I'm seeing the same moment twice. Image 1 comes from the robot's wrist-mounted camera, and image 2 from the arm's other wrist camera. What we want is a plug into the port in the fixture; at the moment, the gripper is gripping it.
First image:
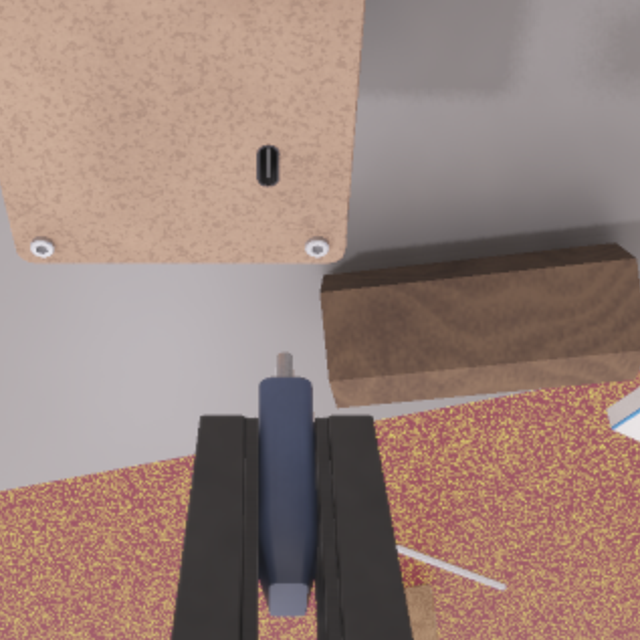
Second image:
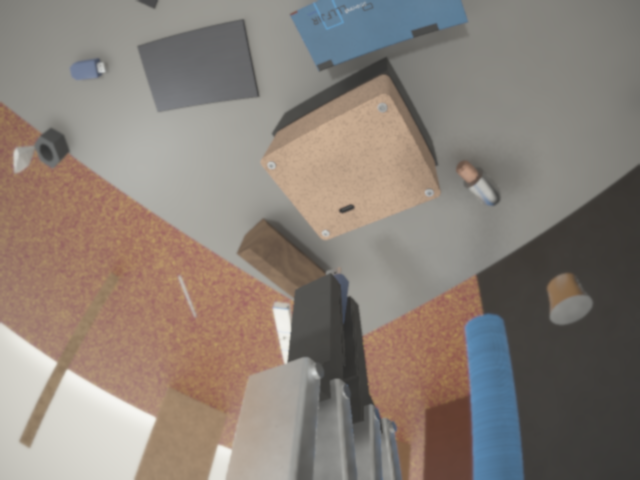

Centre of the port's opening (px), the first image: [268, 166]
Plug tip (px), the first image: [284, 368]
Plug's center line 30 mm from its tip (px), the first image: [287, 546]
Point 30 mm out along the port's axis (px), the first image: [269, 292]
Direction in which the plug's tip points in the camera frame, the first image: [0.00, -0.74, 0.67]
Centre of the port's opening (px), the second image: [346, 208]
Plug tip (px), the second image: [334, 270]
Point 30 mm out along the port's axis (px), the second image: [340, 246]
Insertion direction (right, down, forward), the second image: [0.15, -0.67, 0.72]
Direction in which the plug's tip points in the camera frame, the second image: [0.15, -0.67, 0.72]
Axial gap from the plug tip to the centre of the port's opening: 0.0425 m
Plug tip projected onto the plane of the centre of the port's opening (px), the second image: [343, 213]
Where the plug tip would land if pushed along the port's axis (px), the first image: [281, 179]
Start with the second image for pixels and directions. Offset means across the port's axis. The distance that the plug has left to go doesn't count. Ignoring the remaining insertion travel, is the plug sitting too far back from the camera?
Yes.
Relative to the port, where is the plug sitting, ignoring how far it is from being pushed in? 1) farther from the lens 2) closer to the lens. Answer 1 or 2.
1
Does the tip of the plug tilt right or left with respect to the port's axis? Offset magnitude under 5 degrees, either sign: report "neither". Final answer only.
neither
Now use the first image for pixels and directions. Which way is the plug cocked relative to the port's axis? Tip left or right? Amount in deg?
0 degrees
